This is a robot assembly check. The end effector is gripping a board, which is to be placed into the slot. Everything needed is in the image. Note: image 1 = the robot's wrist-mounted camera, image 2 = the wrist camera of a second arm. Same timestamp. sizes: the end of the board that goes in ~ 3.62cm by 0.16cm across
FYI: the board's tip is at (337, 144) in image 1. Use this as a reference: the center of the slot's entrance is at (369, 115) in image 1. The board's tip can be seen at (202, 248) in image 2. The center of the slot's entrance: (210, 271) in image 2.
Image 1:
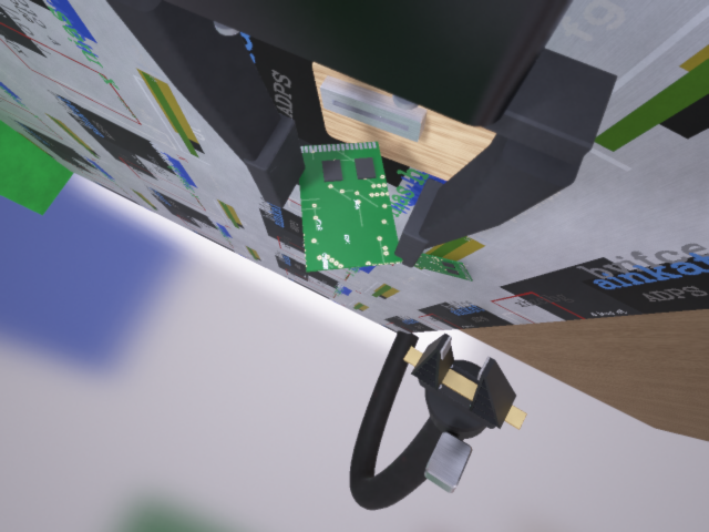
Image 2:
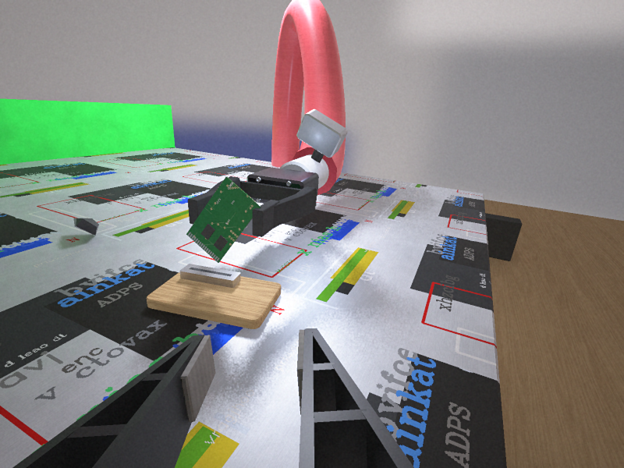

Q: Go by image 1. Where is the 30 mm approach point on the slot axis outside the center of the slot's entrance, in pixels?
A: (340, 169)

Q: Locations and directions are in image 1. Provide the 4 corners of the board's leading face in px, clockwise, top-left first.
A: (296, 146), (377, 141), (377, 143), (296, 148)

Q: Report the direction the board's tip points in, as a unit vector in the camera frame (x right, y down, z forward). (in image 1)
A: [-0.13, -0.89, 0.44]

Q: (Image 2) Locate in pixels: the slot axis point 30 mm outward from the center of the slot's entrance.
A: (208, 238)

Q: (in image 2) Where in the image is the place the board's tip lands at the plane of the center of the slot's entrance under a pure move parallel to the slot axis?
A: (204, 270)

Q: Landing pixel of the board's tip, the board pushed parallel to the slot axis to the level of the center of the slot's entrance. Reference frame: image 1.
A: (357, 109)

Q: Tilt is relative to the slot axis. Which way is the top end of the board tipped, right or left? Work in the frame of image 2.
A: It's tipped right.

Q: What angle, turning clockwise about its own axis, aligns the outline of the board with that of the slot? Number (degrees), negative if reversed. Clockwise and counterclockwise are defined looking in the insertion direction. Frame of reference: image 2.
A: -5

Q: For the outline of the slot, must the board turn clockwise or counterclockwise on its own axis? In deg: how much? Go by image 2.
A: counterclockwise, 5°

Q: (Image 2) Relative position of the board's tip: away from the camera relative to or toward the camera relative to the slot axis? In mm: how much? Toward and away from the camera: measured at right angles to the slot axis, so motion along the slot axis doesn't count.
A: away, 4 mm

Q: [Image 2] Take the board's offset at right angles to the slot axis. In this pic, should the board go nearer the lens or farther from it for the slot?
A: Nearer

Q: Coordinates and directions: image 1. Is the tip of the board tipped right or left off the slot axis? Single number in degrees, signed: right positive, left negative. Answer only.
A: -27

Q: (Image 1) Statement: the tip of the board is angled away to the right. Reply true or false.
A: false
